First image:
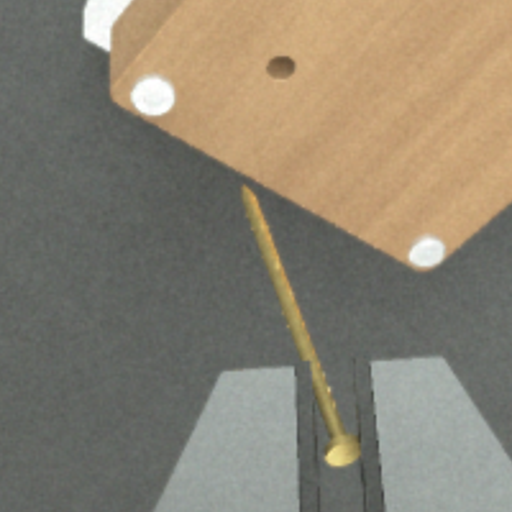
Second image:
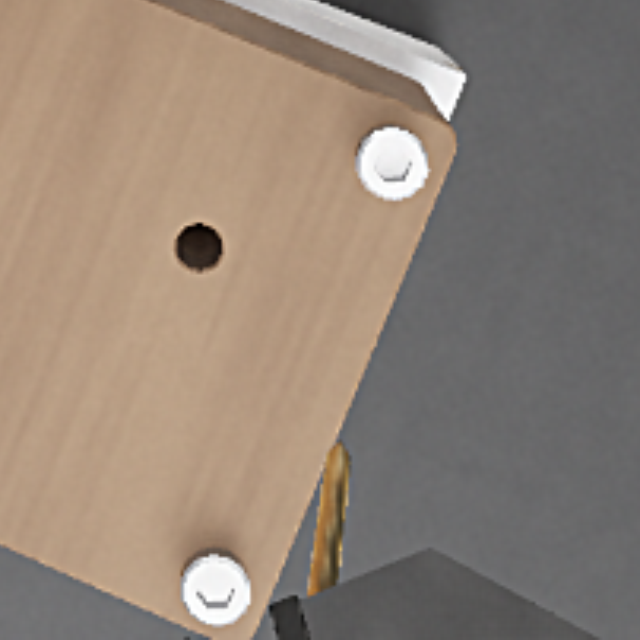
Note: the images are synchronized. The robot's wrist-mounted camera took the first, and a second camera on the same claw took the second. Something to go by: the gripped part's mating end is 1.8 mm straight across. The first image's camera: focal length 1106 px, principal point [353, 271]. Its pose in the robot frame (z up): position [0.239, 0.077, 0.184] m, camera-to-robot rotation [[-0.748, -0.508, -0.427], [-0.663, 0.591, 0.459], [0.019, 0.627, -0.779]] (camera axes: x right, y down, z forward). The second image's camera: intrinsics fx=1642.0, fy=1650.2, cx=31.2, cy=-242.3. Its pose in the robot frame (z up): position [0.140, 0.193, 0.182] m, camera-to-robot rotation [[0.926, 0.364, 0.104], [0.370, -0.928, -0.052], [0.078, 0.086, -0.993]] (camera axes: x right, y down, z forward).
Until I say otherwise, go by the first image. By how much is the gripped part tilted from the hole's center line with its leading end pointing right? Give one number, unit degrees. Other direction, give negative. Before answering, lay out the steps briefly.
Leading end at [243, 185]
30 mm back along its center line: [307, 355]
If it were straight, that would be at [266, 360]
The difference has a component of 41.7 px right
At about 8.89 px/mm, that's 41.7 / 8.89 = 4.7 mm
Its tail end leans asin(4.7 / 30) = 9° that way, so its leading end points left
=> -9

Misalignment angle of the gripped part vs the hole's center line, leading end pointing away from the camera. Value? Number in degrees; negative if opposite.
-1

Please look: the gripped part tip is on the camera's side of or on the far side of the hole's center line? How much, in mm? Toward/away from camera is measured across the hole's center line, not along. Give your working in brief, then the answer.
The first image: leading end at [243, 185], hole at [281, 68]
The second image: leading end at [340, 443], hole at [198, 247]
Let g be the gap along the axis, d the offset away from the first image's camera, and s the offset to the right in the first image
s ≈ -7.9 mm
In the first image it looks 13.9 mm out along the axis: 0.58 g + 0.81 d + 0.03 s = 13.9
In the second image it looks 14.3 mm out along the axis: 0.3 g - 0.88 d + 0.36 s = 14.3
Solving: g = 34.9 mm, d = -7.6 mm
=> camera's side, 7.6 mm
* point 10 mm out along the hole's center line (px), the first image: [288, 107]
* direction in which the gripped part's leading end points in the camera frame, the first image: [-0.31, -0.69, 0.66]
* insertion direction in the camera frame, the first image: [-0.15, -0.71, 0.69]
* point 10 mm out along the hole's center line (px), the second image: [200, 282]
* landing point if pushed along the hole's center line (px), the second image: [305, 286]
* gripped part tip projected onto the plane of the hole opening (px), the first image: [224, 36]

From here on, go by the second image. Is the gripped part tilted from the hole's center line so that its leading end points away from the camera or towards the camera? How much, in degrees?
towards, 1°
